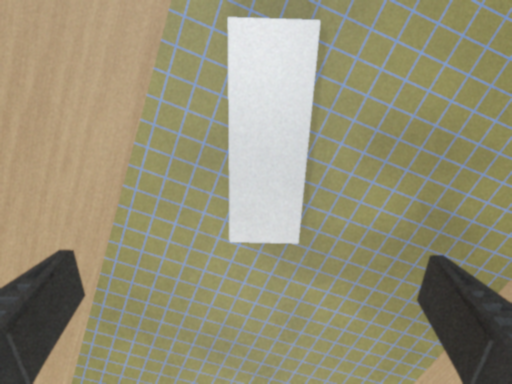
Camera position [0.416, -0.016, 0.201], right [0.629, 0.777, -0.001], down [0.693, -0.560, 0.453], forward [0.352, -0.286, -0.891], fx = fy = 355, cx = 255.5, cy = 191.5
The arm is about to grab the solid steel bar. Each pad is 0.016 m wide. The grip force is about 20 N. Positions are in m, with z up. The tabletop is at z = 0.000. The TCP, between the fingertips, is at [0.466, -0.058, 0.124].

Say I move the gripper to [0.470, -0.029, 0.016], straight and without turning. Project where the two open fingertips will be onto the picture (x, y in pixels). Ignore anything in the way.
[213, 116] and [391, 119]

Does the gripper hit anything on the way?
No

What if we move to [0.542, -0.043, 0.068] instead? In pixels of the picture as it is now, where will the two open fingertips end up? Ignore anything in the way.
[279, 277] and [476, 280]

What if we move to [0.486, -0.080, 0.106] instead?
[110, 304] and [372, 308]

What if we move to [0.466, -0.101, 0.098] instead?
[38, 283] and [289, 287]

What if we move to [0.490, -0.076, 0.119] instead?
[112, 334] and [401, 338]
